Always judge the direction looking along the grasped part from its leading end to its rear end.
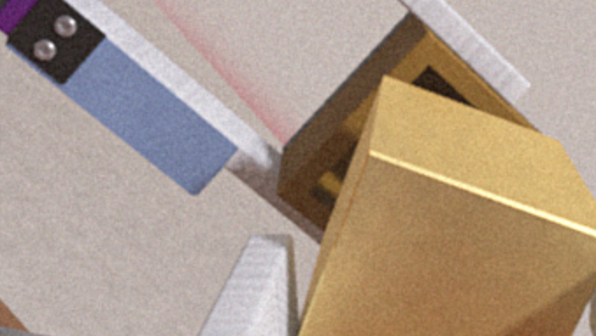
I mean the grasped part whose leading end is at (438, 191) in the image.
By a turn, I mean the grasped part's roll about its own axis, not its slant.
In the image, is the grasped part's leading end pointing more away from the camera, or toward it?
away

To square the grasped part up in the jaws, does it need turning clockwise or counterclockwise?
clockwise
